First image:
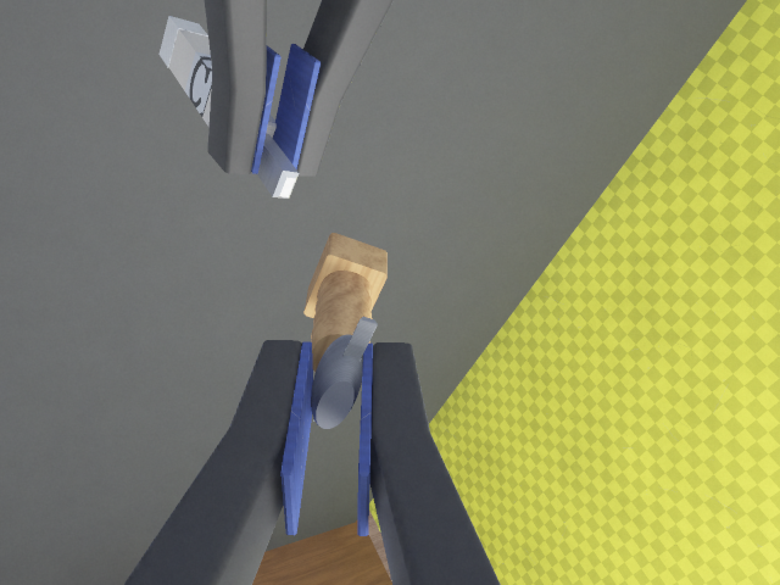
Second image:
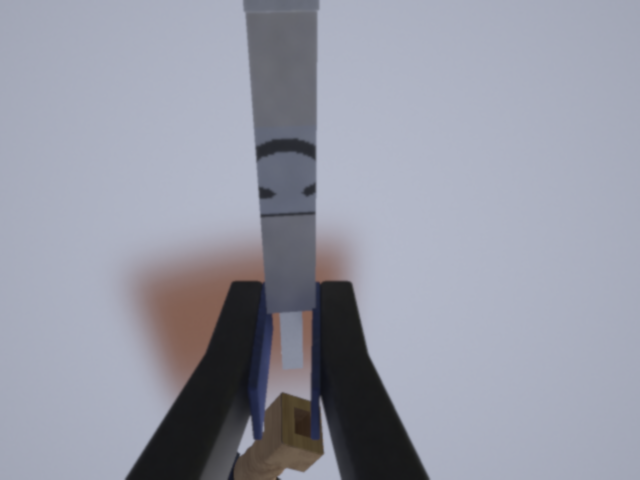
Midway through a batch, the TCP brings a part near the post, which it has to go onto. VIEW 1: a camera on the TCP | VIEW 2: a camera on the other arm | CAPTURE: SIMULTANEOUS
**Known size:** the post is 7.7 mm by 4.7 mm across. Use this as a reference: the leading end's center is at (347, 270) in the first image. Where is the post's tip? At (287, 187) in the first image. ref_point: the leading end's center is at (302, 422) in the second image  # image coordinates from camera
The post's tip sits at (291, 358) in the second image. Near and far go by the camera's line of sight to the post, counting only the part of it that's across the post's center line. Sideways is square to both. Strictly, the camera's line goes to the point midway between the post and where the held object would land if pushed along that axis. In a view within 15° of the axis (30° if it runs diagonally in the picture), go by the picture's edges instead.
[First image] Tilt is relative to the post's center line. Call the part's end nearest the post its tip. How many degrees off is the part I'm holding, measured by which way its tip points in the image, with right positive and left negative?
20°
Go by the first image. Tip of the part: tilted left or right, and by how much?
Right by 20°
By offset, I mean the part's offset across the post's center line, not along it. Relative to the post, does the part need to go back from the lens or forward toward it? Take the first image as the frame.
Forward toward the lens, 3 mm.
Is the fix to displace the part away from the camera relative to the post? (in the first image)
No
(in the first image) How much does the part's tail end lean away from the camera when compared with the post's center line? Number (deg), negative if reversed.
-25
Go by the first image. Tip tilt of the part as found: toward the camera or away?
As found, the tip is tilted 25° away from the camera.
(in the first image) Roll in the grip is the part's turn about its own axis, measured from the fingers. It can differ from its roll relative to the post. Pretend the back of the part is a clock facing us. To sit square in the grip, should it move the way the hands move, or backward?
It should move backward, 20°.
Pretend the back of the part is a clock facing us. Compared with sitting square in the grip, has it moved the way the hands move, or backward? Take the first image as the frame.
It has moved the way the hands move, 20°.
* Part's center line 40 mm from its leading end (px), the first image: (336, 388)
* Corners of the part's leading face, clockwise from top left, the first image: (331, 230), (388, 250), (361, 307), (307, 289)
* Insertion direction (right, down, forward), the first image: [-0.49, -0.63, 0.60]
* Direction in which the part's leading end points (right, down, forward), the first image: [-0.01, -0.55, 0.84]
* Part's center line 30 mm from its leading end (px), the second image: (252, 473)
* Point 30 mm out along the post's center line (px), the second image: (294, 429)
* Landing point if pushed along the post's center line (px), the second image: (301, 350)
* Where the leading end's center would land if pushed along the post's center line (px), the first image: (292, 196)
